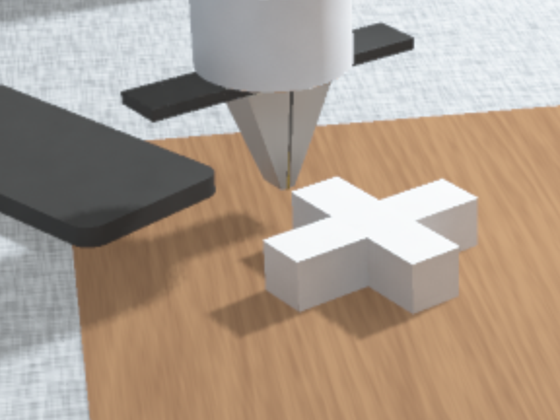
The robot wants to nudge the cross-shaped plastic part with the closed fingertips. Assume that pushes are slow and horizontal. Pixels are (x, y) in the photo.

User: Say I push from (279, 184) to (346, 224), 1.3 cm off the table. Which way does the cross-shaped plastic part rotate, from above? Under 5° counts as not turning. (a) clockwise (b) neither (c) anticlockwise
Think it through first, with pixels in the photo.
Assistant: In the photo, it goes mostly right.
The center of mass is at (373, 242).
The push's line passes through the center of mass.
Pushing right, through the center of mass, slides it with almost no turn.
Answer: b
